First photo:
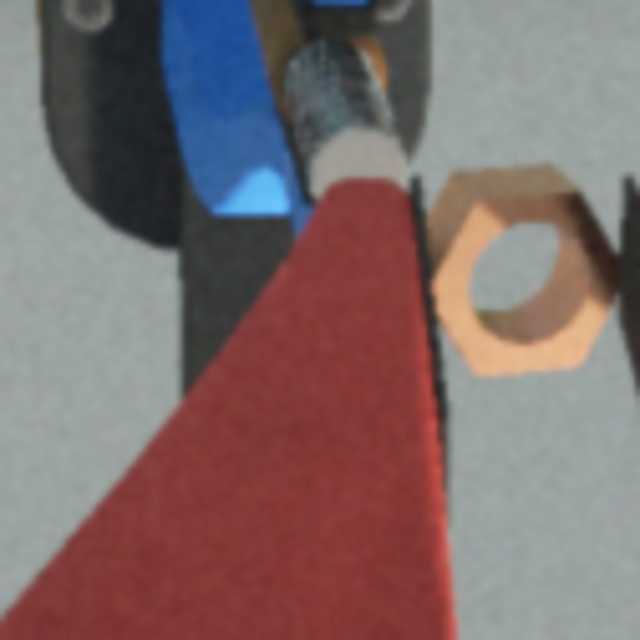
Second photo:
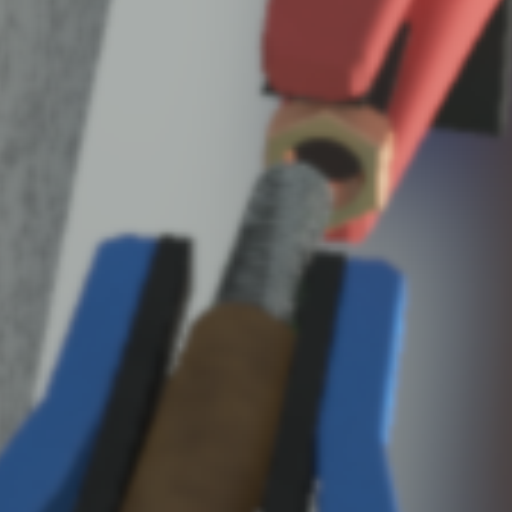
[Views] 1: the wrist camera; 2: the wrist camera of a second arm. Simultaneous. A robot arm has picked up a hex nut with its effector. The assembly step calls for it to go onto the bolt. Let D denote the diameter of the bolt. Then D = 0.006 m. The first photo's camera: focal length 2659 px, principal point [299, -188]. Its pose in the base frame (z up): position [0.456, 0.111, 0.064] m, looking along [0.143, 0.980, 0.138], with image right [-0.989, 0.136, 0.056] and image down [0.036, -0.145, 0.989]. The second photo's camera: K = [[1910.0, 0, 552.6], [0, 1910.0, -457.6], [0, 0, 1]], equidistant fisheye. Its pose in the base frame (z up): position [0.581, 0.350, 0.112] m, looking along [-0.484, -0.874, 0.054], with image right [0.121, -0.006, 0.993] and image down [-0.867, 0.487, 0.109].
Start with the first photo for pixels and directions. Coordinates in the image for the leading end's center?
[499, 251]

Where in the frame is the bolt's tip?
[358, 174]

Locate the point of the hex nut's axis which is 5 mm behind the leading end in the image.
[528, 283]

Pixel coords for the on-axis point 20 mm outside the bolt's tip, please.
[403, 313]

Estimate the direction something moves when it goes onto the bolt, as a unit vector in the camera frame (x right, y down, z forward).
[-0.09, -0.22, 0.97]

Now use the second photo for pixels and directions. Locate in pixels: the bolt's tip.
[293, 193]

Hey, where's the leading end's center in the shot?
[323, 174]

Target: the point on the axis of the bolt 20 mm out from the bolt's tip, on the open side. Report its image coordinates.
[338, 52]

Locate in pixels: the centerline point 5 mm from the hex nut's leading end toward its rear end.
[331, 147]

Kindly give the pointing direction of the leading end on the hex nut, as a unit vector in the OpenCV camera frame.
[-0.02, 0.13, -0.99]

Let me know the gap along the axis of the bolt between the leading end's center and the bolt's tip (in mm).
11.6 mm

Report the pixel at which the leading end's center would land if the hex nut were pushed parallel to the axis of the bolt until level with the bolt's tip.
[296, 261]

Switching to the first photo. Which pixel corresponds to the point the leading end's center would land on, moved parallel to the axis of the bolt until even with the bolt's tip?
[466, 175]

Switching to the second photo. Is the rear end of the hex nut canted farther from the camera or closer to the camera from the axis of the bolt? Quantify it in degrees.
Farther, 9 deg

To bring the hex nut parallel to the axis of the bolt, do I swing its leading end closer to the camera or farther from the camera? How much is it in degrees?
Farther, 9 deg

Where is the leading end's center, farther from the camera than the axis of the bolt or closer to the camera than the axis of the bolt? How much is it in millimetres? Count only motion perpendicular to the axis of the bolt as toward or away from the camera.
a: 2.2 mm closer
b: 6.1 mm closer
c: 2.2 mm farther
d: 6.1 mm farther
d

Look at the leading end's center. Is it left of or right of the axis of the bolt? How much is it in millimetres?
Right, 1.7 mm

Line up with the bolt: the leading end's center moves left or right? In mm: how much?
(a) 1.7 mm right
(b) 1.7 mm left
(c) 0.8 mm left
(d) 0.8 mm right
b
